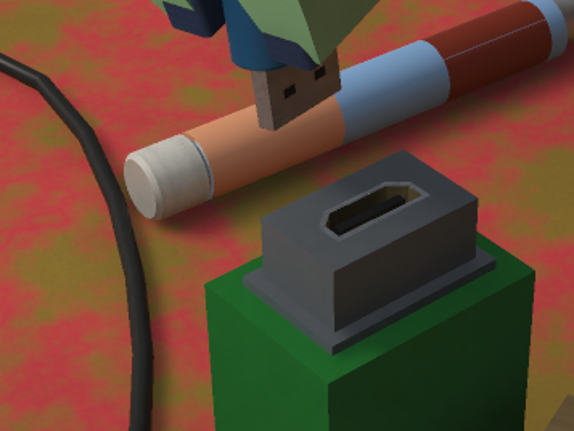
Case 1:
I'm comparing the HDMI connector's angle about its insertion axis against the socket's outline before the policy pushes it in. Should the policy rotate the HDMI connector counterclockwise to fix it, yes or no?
No.
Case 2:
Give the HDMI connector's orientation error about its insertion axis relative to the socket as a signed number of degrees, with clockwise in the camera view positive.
-12°
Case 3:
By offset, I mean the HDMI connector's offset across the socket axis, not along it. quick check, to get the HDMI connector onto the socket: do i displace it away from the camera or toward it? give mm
toward the camera, 12 mm
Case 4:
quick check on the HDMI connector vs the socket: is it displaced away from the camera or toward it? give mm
away from the camera, 12 mm
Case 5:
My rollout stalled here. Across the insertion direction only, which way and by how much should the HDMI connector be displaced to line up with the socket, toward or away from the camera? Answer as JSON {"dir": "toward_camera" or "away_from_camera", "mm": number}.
{"dir": "toward_camera", "mm": 12}
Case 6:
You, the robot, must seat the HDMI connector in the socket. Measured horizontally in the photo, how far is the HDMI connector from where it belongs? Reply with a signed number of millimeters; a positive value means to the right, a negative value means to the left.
-10 mm
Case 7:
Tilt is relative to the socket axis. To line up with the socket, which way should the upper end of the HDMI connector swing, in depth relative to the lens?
Toward the lens
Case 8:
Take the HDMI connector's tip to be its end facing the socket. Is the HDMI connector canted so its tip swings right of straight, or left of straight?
Right
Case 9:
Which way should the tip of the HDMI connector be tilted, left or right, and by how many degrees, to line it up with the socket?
Left, 6 degrees
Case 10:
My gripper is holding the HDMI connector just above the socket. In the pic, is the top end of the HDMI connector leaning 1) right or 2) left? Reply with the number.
2
